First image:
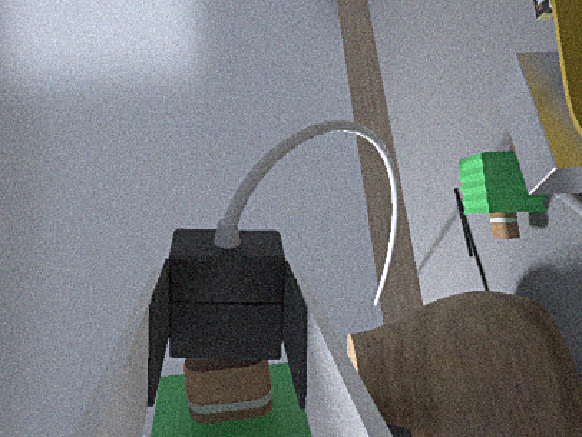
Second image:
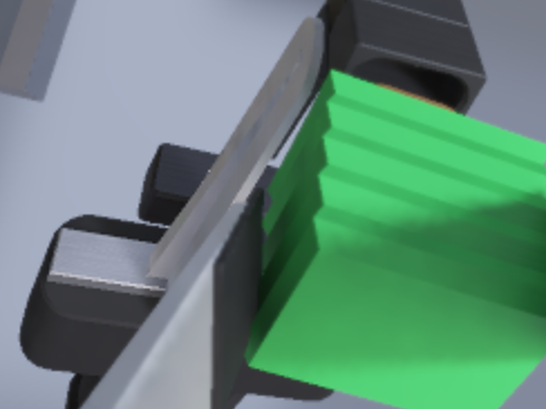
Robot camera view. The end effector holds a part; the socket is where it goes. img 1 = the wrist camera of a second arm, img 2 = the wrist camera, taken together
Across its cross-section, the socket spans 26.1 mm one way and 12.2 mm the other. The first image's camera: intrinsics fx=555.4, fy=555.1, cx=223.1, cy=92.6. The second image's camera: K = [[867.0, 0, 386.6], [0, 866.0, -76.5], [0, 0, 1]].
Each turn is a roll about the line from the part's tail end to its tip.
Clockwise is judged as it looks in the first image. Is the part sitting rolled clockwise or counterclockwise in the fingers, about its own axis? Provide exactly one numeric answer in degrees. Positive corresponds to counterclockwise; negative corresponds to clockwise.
23
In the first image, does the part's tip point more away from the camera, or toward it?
toward
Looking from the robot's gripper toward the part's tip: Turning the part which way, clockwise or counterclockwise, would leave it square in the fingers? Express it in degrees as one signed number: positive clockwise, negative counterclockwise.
-23
